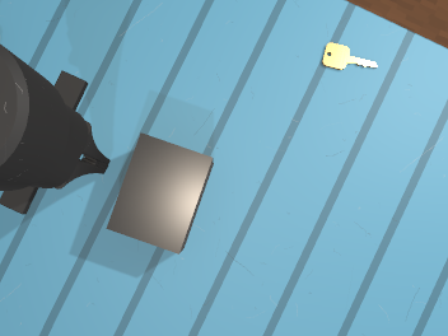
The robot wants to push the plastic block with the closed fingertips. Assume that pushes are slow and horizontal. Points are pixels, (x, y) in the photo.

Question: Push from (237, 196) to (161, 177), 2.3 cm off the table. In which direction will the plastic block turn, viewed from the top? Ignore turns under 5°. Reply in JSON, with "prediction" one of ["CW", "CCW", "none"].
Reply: {"prediction": "CCW"}

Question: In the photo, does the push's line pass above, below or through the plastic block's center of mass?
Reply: Above it

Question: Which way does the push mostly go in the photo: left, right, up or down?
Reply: left
